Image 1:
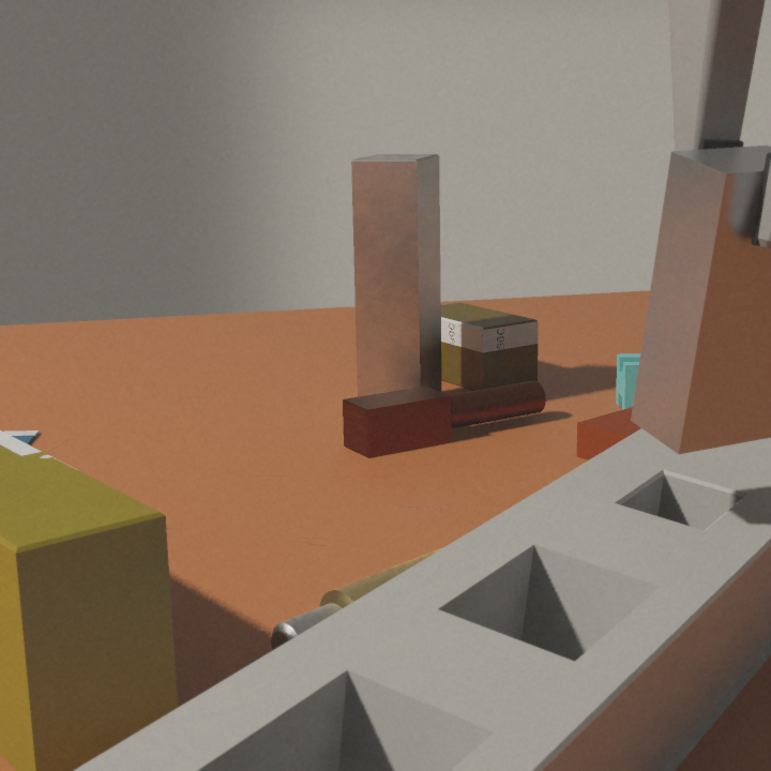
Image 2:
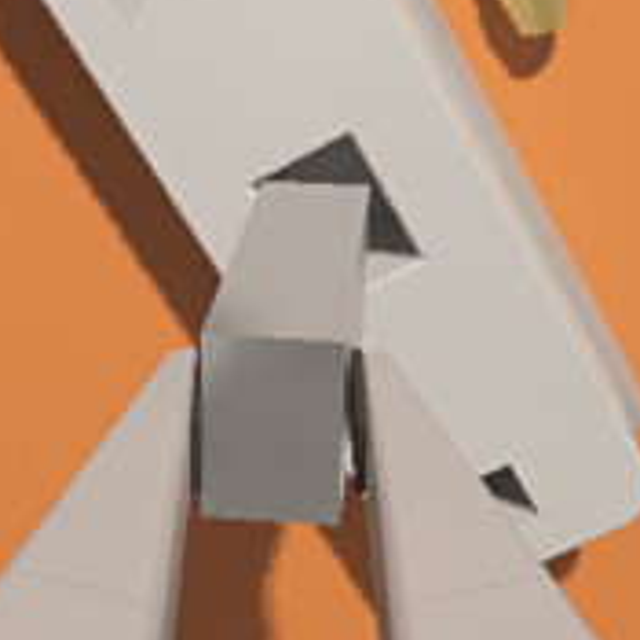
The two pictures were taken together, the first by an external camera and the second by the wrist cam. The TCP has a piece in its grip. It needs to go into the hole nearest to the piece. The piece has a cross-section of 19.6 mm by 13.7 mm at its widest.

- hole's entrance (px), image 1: (682, 498)
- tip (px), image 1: (700, 429)
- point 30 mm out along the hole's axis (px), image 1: (709, 337)
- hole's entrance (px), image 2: (337, 224)
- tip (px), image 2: (313, 256)
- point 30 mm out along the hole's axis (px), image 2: (341, 324)
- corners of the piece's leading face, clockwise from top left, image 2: (262, 181), (369, 186), (363, 329), (260, 323)
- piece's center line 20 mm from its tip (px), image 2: (298, 317)
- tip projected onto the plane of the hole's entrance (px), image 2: (313, 212)
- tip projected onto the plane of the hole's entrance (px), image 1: (687, 506)

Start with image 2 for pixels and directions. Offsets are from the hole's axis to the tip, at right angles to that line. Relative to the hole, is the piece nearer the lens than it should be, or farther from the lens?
Nearer

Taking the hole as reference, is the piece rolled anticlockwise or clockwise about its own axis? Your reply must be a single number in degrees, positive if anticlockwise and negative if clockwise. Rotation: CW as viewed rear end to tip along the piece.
-30

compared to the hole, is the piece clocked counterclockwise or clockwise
clockwise

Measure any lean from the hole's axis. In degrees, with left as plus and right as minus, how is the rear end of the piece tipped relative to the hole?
+5°

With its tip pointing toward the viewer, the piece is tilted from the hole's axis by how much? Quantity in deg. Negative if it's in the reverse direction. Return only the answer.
-4

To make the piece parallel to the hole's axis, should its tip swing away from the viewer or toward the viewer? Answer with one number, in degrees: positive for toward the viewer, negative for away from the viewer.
4

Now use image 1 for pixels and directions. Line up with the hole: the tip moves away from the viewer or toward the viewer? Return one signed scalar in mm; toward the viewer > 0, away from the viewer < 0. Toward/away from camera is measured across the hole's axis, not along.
-3.6

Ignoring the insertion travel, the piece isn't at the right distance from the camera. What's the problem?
It's too close to the camera.
